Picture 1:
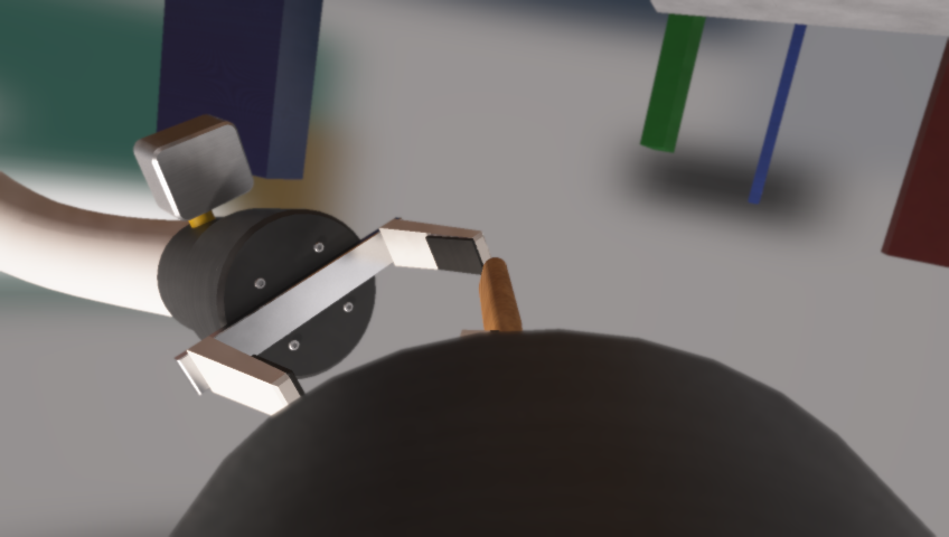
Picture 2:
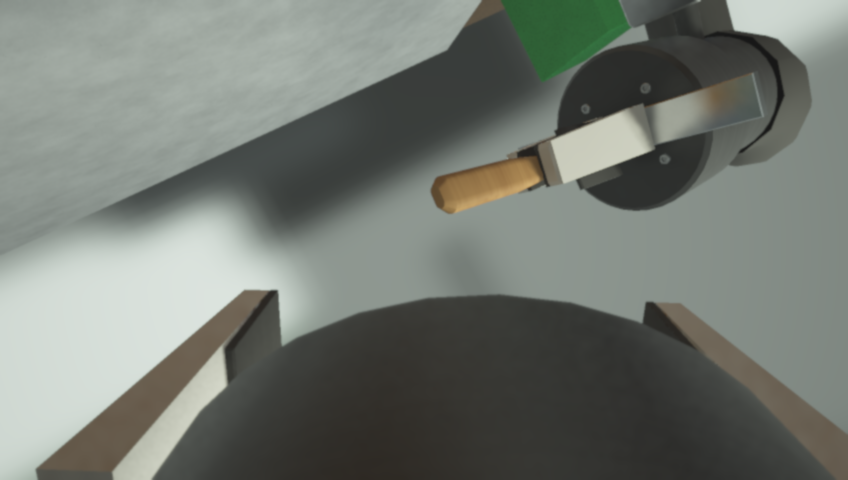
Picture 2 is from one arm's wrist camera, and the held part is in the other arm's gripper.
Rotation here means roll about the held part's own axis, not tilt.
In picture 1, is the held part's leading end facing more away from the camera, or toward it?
away

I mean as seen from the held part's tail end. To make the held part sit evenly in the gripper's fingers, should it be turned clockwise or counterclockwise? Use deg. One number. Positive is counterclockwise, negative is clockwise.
11

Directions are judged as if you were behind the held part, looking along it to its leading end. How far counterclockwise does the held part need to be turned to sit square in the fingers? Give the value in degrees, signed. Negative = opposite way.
11

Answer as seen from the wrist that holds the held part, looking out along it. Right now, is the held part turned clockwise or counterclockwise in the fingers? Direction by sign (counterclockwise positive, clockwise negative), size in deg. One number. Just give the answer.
-11

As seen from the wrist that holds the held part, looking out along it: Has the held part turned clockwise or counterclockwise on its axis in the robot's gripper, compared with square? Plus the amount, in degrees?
clockwise, 11°
